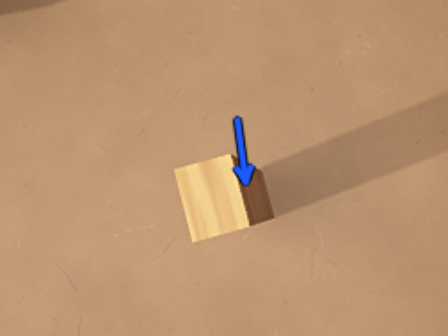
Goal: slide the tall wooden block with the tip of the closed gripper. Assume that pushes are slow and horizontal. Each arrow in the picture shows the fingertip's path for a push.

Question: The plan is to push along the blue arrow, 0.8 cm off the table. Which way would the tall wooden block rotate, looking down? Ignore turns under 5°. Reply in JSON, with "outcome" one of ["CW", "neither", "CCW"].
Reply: {"outcome": "neither"}

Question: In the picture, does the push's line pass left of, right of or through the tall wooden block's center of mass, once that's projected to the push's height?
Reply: Through it

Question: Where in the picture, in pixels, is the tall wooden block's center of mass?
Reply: (235, 199)

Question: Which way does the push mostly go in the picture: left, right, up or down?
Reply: down
